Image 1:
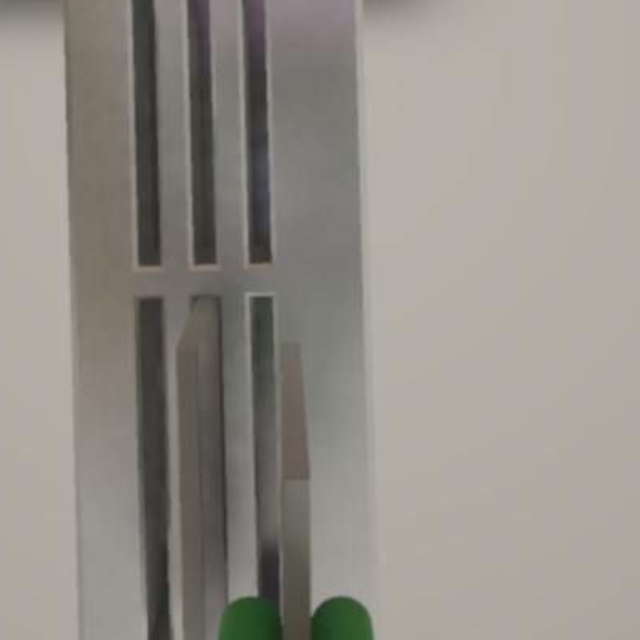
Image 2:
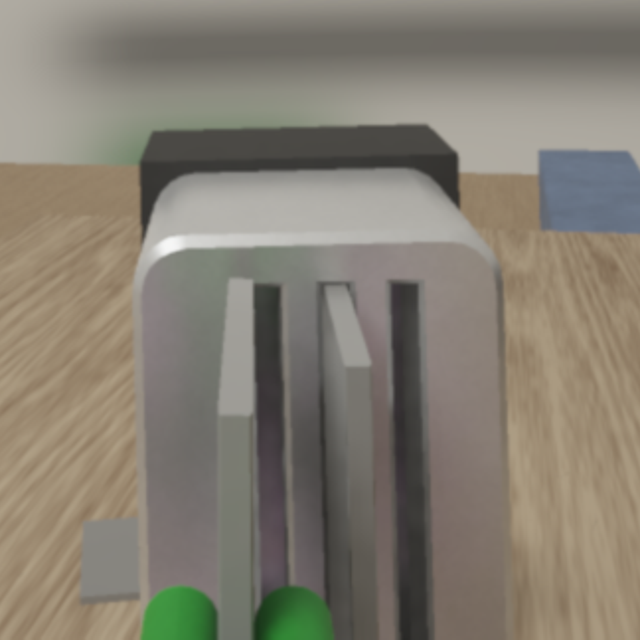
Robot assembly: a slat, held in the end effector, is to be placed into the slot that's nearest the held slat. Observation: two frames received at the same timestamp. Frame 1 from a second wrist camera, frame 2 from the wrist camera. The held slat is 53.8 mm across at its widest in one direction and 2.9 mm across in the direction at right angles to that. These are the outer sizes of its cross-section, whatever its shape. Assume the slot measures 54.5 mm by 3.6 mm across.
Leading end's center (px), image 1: [290, 524]
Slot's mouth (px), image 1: [265, 472]
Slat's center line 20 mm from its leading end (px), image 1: [293, 608]
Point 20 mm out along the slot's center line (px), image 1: [261, 537]
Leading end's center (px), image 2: [242, 508]
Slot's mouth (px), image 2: [273, 506]
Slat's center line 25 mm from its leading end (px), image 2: [239, 630]
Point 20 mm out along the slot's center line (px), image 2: [279, 598]
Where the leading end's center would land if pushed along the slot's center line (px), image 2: [241, 475]
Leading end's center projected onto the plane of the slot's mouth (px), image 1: [291, 497]
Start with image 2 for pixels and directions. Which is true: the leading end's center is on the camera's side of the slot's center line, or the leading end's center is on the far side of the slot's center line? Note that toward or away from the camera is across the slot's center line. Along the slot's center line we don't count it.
Camera's side
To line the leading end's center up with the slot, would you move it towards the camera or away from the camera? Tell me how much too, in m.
Away, 0.0040 m
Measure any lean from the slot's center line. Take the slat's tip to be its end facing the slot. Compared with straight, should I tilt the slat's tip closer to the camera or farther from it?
Closer to the camera.
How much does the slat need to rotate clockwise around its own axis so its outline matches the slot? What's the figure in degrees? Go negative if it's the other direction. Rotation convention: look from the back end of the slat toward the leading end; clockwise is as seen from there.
-1
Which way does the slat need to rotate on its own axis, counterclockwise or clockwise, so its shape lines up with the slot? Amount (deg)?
Counterclockwise, 1 deg
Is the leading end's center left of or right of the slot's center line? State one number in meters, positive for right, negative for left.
-0.0038
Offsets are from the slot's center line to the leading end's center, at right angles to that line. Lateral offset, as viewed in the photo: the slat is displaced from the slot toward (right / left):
Left
